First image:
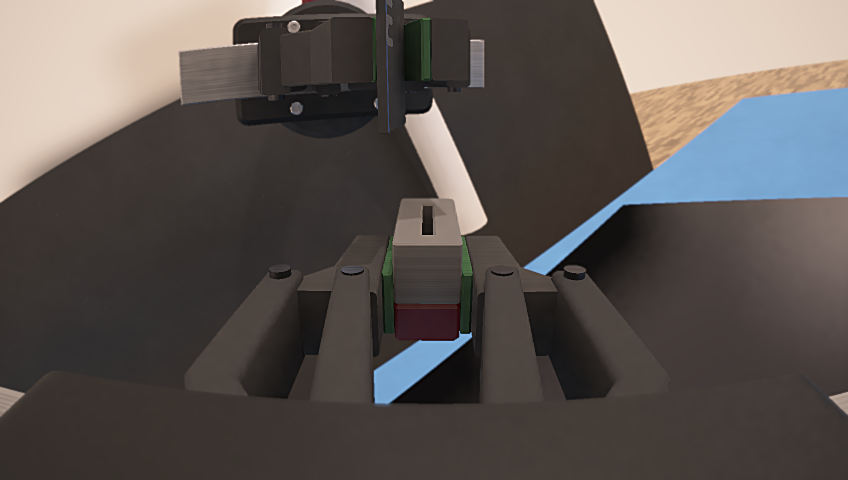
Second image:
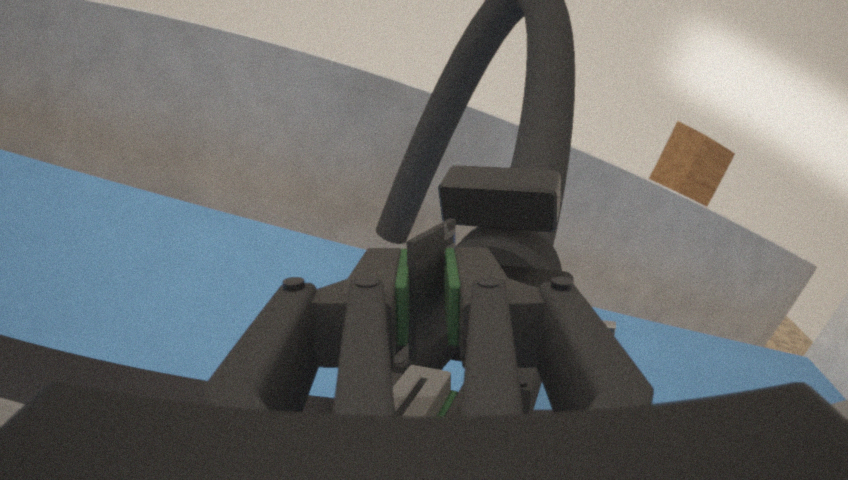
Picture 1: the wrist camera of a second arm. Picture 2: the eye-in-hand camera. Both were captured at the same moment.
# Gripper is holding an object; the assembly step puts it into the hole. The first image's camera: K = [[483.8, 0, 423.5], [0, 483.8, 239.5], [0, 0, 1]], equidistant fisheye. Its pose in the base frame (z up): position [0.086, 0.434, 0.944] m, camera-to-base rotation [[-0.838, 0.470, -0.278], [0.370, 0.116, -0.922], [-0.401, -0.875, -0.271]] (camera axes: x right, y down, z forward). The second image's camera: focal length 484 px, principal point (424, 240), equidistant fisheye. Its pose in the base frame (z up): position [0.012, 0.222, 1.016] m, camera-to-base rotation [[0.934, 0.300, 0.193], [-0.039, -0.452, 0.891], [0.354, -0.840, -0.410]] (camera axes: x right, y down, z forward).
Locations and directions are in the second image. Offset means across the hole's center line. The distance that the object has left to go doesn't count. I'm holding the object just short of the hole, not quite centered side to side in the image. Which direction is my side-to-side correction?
Leftward.

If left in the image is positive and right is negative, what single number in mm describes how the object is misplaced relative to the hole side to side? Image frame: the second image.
-6.6 mm

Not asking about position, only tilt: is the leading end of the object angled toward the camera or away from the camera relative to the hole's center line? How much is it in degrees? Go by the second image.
away, 1 degree

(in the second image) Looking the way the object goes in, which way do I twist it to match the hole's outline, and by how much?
Counterclockwise, 6°

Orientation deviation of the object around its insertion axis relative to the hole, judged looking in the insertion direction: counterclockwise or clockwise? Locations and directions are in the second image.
clockwise

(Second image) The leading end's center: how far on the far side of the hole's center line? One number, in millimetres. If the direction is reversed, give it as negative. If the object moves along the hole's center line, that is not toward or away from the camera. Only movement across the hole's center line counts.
-5.1

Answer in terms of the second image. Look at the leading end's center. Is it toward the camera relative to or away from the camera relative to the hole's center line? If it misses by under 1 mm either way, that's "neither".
toward

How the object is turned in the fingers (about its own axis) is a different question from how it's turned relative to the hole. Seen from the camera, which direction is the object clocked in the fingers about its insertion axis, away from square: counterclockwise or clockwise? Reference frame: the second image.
clockwise

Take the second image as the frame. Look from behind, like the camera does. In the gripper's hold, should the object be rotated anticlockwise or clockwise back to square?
It should be rotated anticlockwise by 26 degrees.
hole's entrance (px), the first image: (427, 217)
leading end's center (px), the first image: (393, 128)
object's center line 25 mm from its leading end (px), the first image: (391, 22)
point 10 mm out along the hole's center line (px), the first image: (427, 176)
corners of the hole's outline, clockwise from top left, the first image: (422, 204), (432, 204), (433, 234), (421, 234)
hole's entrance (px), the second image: (410, 395)
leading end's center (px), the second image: (432, 341)
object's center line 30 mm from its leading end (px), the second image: (433, 236)
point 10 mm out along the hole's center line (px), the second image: (409, 367)
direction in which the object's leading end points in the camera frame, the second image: [0.00, 0.96, 0.28]
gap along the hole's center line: 21.3 mm
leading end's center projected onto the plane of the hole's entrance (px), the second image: (433, 405)
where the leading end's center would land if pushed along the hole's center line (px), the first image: (394, 214)
